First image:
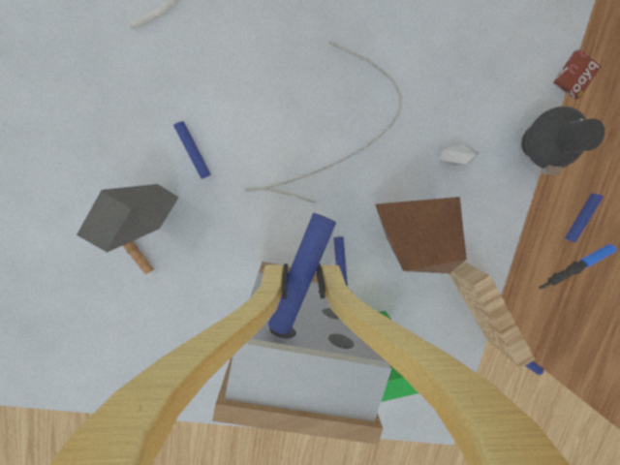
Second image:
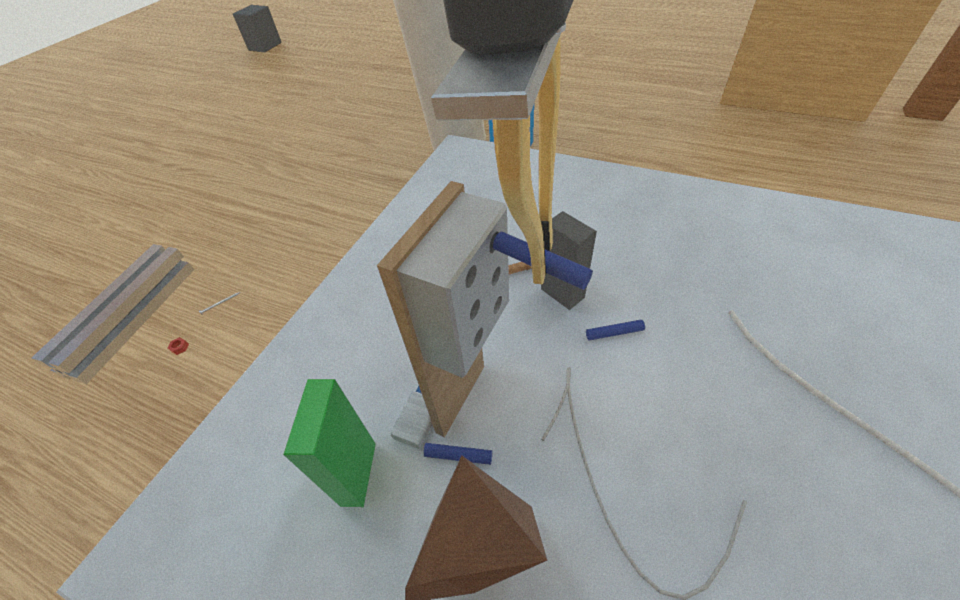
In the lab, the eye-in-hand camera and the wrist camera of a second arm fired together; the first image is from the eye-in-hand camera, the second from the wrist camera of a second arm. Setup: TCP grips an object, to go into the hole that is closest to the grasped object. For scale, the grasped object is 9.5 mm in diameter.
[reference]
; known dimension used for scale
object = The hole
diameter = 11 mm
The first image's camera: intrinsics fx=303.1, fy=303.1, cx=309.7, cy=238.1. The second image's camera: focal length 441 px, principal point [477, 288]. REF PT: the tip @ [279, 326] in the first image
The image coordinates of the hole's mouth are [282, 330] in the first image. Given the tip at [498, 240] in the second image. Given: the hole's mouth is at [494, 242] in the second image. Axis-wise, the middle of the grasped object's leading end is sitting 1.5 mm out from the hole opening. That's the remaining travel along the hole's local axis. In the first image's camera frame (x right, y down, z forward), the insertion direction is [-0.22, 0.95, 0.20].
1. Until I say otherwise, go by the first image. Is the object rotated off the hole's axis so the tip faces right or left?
Left

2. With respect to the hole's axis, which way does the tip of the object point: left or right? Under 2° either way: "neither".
Left

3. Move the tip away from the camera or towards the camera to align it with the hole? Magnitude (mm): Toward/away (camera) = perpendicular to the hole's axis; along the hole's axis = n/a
0.4 mm away

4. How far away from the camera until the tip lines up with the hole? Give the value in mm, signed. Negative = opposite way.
0.4

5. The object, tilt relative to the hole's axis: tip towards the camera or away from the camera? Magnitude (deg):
1° towards
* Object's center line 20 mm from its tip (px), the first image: [297, 282]
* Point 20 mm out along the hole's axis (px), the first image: [293, 284]
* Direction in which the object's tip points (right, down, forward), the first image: [-0.37, 0.91, 0.19]
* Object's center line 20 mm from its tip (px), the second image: [534, 256]
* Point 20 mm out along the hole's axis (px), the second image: [533, 254]
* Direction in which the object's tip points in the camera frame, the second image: [-0.80, -0.41, 0.43]
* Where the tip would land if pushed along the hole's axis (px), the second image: [495, 239]
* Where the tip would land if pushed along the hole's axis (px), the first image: [278, 330]

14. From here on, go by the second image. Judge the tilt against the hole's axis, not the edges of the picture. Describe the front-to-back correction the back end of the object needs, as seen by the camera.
Leaning away from the camera

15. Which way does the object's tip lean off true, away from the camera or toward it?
Away

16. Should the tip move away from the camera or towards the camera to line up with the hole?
Towards
